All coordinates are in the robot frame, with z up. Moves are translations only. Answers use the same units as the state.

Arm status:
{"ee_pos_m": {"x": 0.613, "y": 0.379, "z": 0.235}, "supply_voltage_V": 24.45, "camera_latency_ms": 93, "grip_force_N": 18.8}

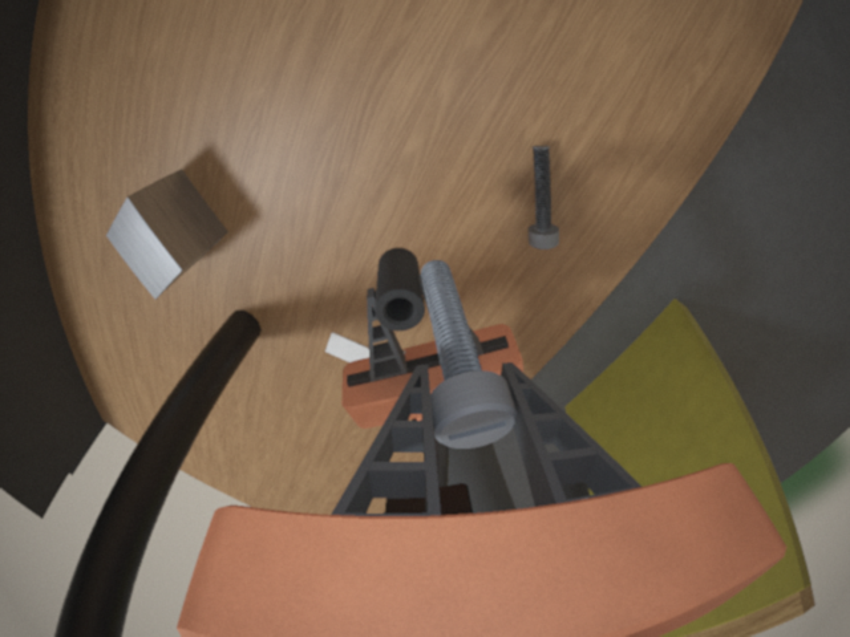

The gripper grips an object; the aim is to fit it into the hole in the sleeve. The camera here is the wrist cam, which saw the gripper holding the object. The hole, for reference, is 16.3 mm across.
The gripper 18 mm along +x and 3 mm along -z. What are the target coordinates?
{"x": 0.631, "y": 0.379, "z": 0.232}
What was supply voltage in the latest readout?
24.45 V
